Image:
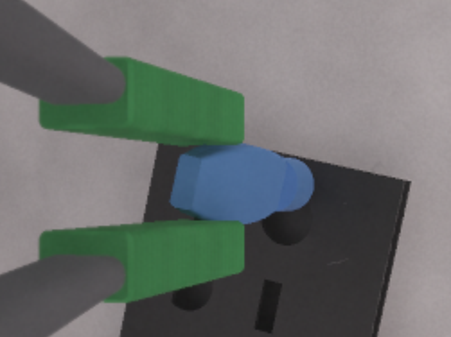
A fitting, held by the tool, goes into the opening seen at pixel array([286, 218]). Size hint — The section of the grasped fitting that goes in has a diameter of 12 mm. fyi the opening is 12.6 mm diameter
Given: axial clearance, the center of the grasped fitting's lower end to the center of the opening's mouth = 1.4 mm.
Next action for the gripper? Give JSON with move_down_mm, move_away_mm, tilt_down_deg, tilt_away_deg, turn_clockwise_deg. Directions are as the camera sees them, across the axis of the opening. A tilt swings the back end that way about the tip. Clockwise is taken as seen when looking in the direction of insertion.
{"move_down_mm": 7.8, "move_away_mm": 1.6, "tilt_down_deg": 0, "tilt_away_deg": -2, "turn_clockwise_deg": 0}

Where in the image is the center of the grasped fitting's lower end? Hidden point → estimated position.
[289, 184]

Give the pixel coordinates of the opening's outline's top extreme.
[285, 191]

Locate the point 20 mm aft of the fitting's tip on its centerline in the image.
[252, 183]

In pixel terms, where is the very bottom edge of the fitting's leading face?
[290, 209]

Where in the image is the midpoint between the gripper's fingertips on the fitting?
[208, 182]

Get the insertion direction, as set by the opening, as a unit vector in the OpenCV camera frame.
[0.23, 0.00, 0.97]

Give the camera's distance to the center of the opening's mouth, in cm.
17.0 cm

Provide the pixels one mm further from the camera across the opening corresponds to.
4.1

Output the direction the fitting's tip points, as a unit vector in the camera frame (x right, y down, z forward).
[0.27, 0.00, 0.96]

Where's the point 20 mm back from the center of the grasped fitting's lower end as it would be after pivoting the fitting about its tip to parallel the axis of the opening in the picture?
[255, 183]

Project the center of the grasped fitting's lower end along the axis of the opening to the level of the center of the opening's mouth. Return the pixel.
[291, 184]
